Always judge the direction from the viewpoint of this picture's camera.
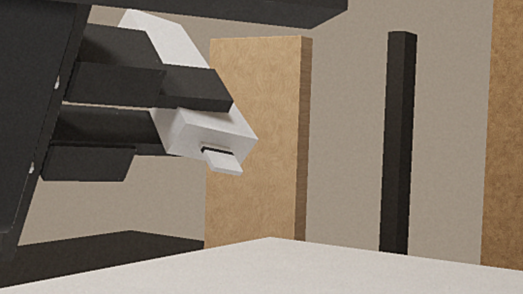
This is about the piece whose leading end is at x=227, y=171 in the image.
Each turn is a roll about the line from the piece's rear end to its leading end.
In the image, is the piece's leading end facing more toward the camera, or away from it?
Toward

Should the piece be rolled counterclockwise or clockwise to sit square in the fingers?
Counterclockwise

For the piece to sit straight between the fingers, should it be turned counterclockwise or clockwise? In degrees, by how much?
10° counterclockwise
